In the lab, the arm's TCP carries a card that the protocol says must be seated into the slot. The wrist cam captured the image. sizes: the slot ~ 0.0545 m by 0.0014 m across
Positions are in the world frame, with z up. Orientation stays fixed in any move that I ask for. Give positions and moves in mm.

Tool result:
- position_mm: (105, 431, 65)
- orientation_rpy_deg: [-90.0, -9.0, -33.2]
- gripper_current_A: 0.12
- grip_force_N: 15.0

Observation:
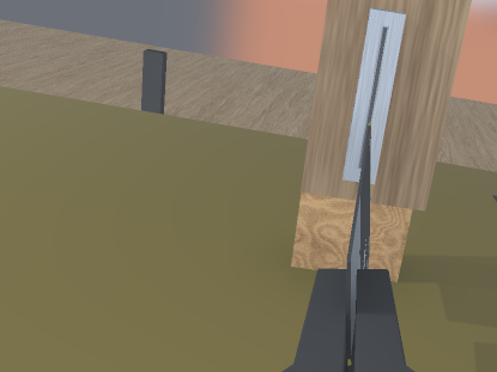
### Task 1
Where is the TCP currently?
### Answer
(105, 431, 65)
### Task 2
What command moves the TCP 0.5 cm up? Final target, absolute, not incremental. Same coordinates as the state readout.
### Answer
(105, 431, 70)
